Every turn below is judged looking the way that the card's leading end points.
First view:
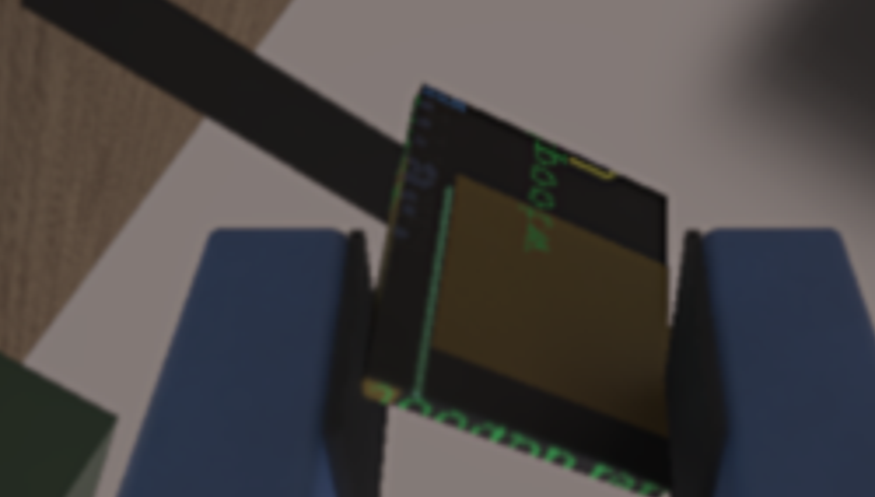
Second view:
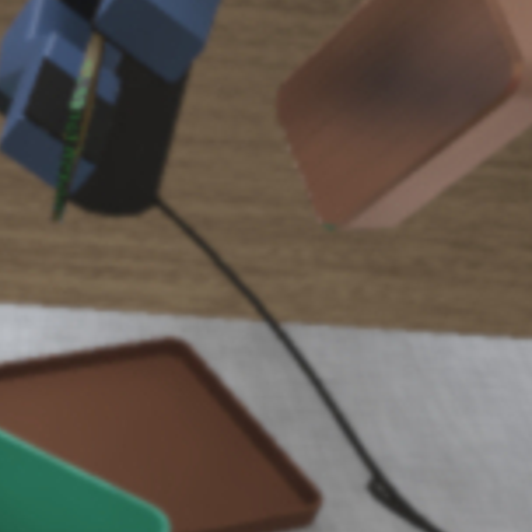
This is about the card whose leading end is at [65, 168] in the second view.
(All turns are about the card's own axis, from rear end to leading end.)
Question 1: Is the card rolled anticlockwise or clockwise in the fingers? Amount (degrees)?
28 deg clockwise
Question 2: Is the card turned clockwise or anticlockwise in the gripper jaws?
clockwise
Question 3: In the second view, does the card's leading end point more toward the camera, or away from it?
toward
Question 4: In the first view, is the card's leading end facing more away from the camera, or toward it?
away
